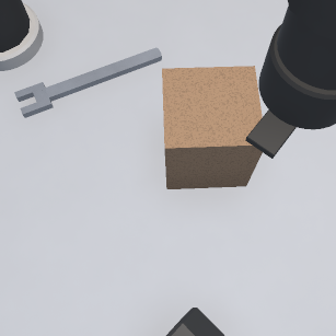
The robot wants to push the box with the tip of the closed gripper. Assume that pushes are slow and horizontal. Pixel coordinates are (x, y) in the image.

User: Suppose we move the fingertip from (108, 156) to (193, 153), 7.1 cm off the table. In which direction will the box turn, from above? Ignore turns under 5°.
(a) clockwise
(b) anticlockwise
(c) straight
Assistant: b
